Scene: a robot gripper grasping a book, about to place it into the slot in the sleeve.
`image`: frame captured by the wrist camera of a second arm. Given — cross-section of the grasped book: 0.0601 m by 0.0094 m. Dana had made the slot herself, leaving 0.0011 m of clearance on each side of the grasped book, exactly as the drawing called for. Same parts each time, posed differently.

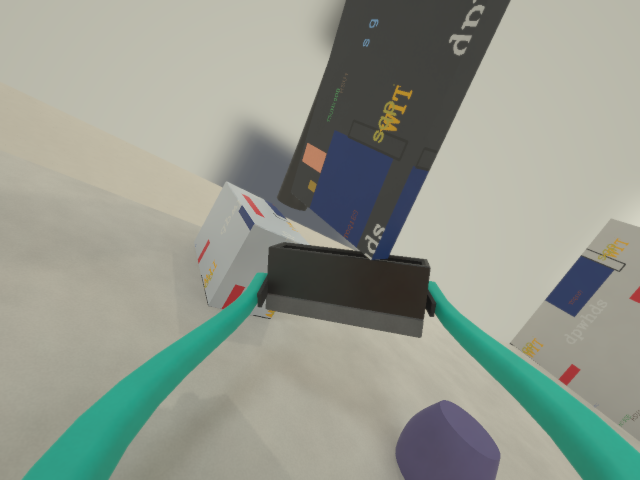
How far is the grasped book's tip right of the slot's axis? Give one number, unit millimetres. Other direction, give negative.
-8

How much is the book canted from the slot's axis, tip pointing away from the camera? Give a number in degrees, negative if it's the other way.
15.5

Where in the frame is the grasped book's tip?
(332, 221)

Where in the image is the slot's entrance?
(347, 252)

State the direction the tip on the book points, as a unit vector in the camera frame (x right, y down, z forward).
[-0.31, 0.86, 0.41]

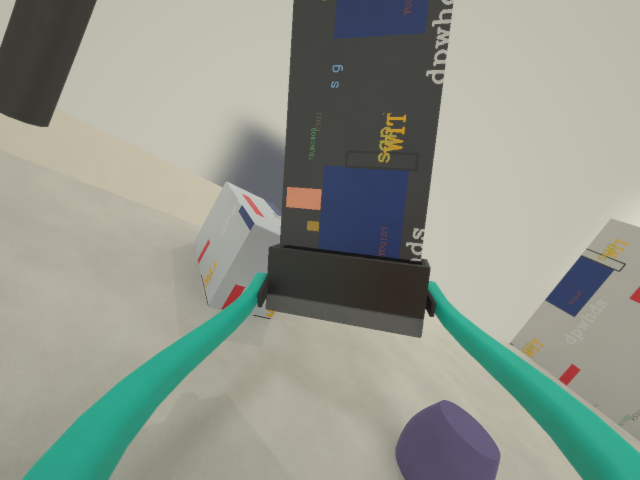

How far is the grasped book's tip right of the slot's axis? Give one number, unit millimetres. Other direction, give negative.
0

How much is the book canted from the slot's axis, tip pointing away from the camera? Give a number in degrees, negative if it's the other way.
0.0

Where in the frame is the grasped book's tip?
(347, 250)

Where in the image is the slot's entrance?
(347, 252)

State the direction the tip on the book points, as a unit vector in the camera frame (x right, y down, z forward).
[-0.07, 0.99, 0.14]

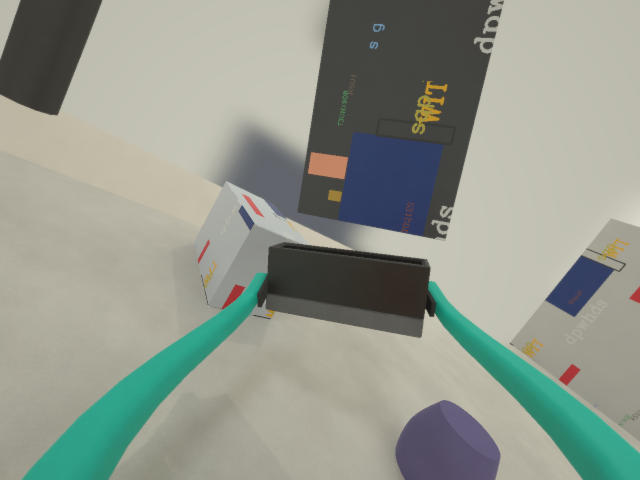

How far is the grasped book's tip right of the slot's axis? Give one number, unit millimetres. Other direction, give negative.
8

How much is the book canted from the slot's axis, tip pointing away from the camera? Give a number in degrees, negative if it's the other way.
1.1

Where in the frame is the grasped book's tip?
(368, 225)

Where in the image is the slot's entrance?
(347, 252)

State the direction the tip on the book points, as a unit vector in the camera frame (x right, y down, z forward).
[-0.16, 0.97, 0.17]
